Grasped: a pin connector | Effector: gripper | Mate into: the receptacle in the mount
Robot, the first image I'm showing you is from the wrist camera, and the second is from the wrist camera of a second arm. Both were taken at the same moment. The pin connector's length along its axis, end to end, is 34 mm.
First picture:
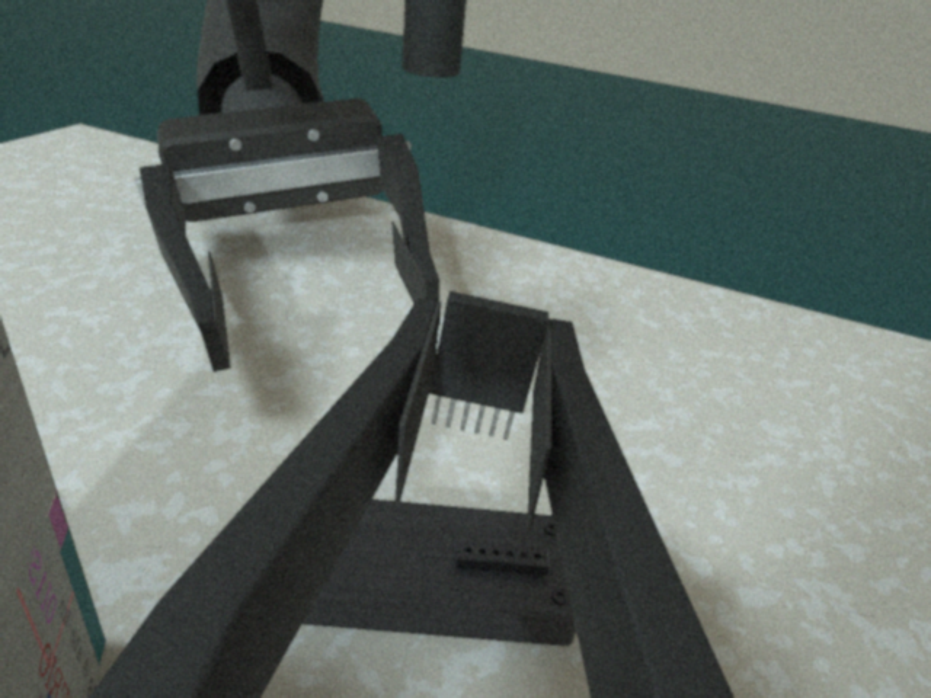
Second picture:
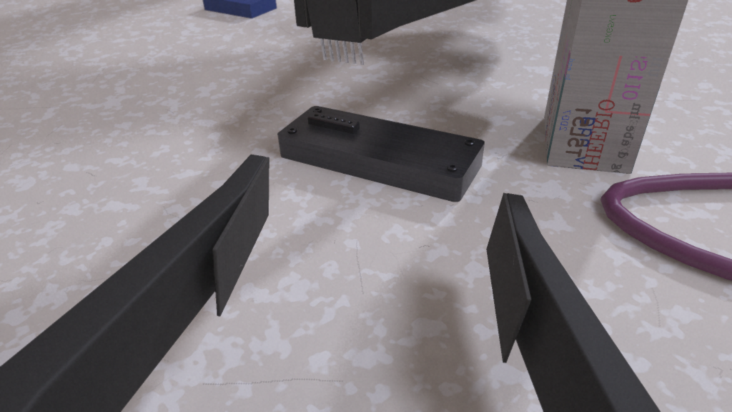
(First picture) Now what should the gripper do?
Tilt the pin connector's top 4° left and 4° towards the camera, pivoting on its lower end. Twist it 5° counterclockwise, as seen from its top. Shift the pin connector 13 mm right and 7 mm towards the camera. Then push it straight in.
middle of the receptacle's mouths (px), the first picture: (503, 552)
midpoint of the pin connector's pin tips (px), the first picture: (469, 430)
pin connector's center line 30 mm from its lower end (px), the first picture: (495, 321)
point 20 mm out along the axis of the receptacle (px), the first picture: (514, 496)
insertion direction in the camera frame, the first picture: [-0.11, 0.83, 0.55]
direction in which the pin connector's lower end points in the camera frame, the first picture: [-0.18, 0.85, 0.50]
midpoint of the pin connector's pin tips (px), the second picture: (343, 61)
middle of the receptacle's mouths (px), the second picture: (333, 118)
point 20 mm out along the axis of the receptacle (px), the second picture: (329, 75)
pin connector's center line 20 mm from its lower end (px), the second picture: (335, 9)
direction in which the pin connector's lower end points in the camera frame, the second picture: [0.12, 0.79, 0.60]
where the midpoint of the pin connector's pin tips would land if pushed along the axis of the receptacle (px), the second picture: (347, 133)
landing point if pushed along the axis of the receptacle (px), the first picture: (456, 520)
